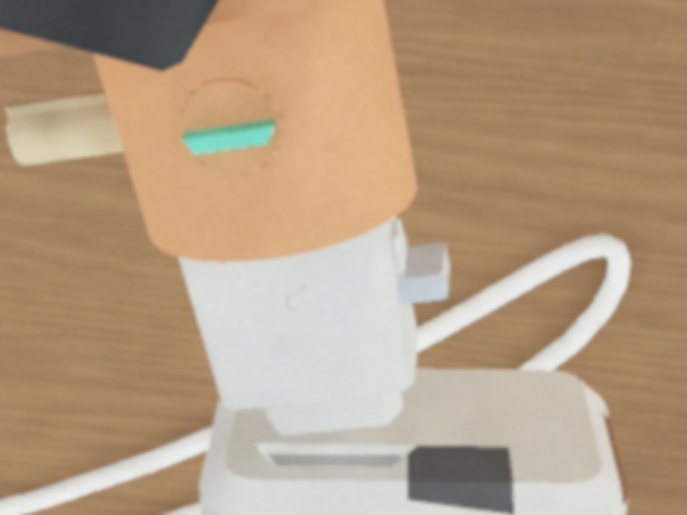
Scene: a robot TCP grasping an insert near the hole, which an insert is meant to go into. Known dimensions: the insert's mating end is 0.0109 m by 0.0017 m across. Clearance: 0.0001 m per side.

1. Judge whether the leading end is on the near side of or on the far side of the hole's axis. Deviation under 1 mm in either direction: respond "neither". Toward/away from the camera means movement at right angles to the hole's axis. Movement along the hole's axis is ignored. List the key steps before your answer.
Leading end at (335, 423), hole at (334, 455)
Gap along the axis ≈ 4.1 mm
Pushed straight in, it lands at (335, 467)
Its miss has a component of 12.1 px to the near side
Scale that way ≈ 6.87 px/mm
Offset = 12.1 / 6.87 = 1.8 mm
Answer: Near side
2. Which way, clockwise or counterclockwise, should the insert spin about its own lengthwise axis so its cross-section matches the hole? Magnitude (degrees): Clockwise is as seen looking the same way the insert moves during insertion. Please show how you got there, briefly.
Across its leading end, its midline runs from (274, 430) to (397, 417)
Matched to the hole, that would run from (273, 432) to (397, 414)
So it's rolled about 4° clockwise
Answer: 4° counterclockwise
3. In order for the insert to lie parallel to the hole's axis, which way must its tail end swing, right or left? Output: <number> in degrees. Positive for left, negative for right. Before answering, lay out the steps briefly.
Leading end at (335, 423)
30 mm back along its center line: (246, 63)
If it were straight, that would be at (329, 45)
The difference has a component of 82.5 px left
At about 14.96 px/mm, that's 82.5 / 14.96 = 5.5 mm
Its tail end leans asin(5.5 / 30) = 11° that way, so its leading end points right
Answer: -11
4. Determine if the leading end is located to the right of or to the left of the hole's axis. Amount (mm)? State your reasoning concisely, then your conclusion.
Leading end at (335, 423), hole at (334, 455)
Gap along the axis ≈ 4.1 mm
Pushed straight in, it lands at (335, 467)
Its miss has a component of 0.9 px right
Scale that way ≈ 12.44 px/mm
Offset = 0.9 / 12.44 = 0.1 mm
Answer: 0.1 mm right
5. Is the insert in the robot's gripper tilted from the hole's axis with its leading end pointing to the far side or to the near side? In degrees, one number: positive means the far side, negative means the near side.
4
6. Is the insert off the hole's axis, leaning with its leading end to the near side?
No
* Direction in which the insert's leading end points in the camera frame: [0.18, 0.82, 0.54]
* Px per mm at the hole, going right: 12.4
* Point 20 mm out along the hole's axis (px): (331, 227)
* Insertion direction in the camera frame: [0.00, 0.88, 0.48]
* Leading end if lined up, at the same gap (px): (334, 412)
